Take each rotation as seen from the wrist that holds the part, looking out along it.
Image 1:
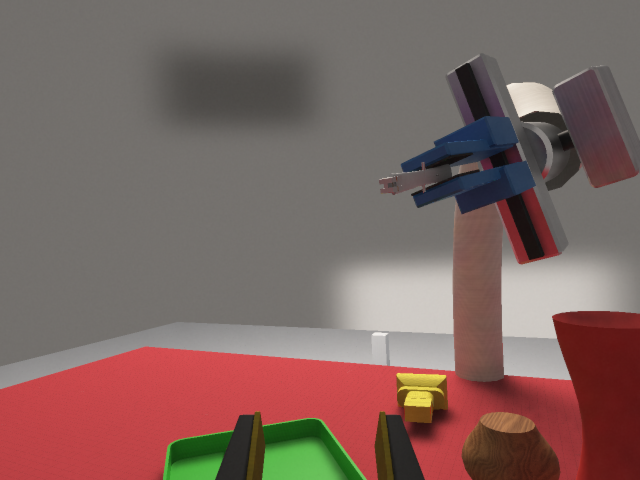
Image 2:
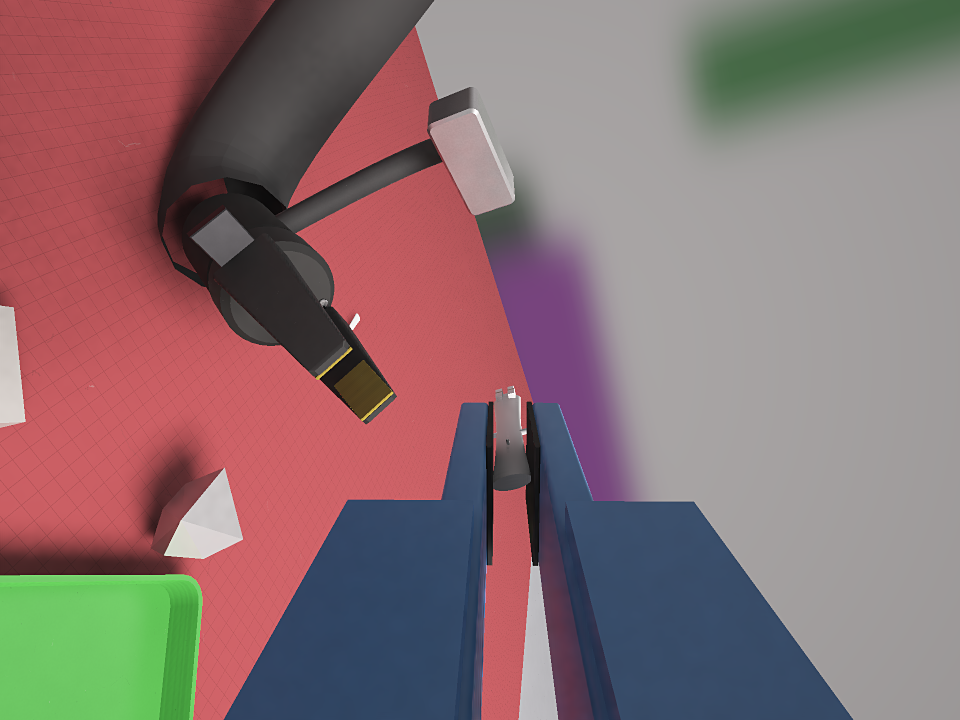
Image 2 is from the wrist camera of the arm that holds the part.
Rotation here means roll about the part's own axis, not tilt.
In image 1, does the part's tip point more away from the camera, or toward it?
toward
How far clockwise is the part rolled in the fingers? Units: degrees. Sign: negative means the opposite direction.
-15
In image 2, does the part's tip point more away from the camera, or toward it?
away
